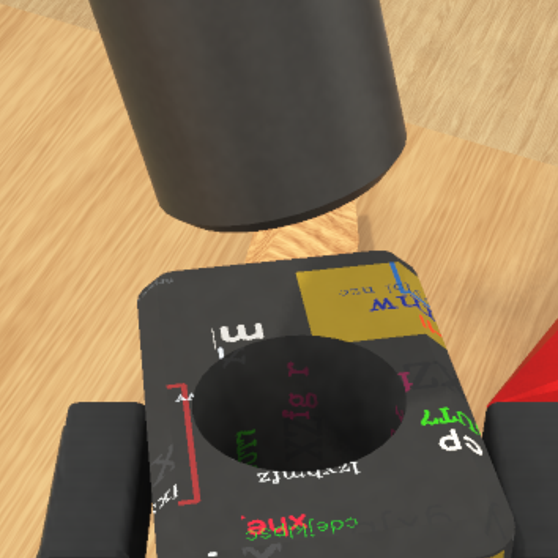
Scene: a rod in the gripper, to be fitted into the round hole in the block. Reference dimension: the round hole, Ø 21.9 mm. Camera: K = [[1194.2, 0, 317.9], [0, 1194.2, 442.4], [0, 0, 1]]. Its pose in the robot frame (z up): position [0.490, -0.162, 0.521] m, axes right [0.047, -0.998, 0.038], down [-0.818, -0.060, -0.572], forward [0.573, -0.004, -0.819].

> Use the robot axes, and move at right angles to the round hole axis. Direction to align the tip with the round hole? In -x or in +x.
+x
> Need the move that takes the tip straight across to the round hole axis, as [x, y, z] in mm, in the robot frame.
[3.2, -0.3, -0.7]
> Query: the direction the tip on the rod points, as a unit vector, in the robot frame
[-0.29, -0.28, -0.91]
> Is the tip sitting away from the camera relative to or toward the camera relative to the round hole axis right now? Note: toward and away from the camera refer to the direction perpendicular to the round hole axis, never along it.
Toward
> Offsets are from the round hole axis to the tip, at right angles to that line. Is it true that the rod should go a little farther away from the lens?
Yes
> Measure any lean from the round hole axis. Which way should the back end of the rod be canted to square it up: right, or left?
It should be canted right.
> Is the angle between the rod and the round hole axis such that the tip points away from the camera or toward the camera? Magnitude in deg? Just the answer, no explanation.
5 degrees toward
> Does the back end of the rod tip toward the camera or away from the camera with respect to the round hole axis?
Away
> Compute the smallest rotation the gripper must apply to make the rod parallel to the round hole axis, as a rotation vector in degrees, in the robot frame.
[12, -4, -3]
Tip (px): (284, 177)
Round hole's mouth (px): (299, 399)
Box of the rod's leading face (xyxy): [177, 127, 393, 232]
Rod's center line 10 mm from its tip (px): (253, 63)
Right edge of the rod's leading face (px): (393, 150)
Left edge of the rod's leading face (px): (177, 202)
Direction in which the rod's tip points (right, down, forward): [0.23, 0.78, 0.58]
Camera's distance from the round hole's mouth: 12.2 cm
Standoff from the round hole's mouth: 27.0 mm
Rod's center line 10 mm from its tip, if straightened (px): (279, 63)
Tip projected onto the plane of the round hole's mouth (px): (294, 419)
